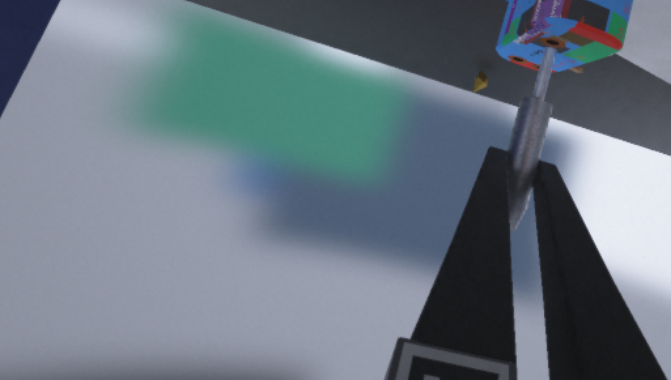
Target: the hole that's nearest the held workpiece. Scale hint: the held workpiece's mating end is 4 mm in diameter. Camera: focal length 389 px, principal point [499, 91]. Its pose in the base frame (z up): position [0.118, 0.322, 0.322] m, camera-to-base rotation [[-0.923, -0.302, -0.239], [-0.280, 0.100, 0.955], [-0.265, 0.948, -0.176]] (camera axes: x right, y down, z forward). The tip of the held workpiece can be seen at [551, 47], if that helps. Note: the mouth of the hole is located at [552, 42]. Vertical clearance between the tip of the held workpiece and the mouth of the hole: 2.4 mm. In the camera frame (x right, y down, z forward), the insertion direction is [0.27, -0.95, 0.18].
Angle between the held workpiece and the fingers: 60 deg
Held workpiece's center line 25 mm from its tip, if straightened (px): [531, 122]
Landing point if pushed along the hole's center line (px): [553, 40]
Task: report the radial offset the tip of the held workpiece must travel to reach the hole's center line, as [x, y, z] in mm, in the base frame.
[-0.6, 1.6, 0.0]
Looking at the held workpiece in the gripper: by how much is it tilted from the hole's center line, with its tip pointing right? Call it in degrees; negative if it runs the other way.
0
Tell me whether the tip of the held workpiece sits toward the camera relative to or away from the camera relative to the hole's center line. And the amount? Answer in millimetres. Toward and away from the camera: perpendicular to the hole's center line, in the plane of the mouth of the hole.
1.7 mm toward
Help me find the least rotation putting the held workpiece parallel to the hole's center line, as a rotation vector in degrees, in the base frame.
[2, 1, 0]
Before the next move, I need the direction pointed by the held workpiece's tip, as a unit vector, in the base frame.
[0.01, -0.04, -1.00]
